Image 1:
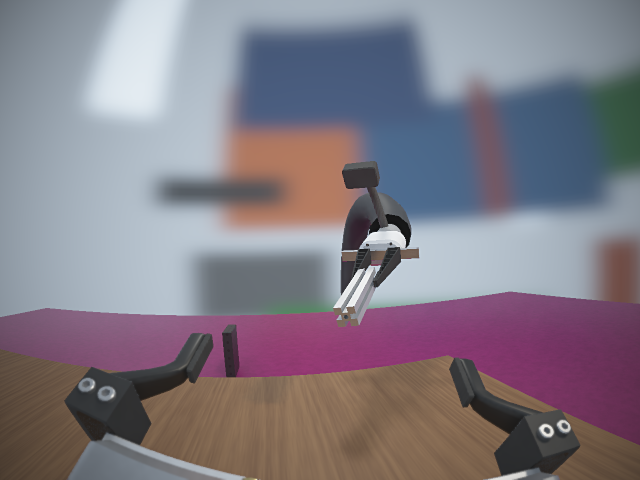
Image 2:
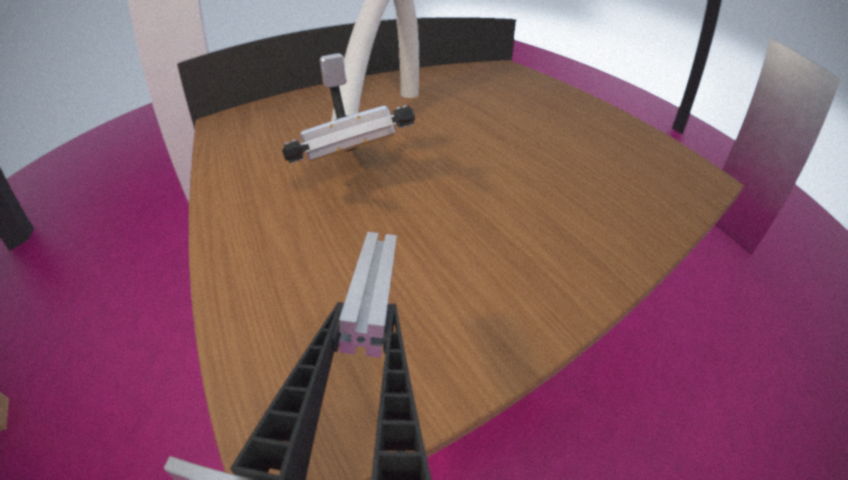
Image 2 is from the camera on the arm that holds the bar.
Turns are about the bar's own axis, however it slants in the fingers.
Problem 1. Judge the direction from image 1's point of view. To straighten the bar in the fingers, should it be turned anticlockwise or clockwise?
Clockwise
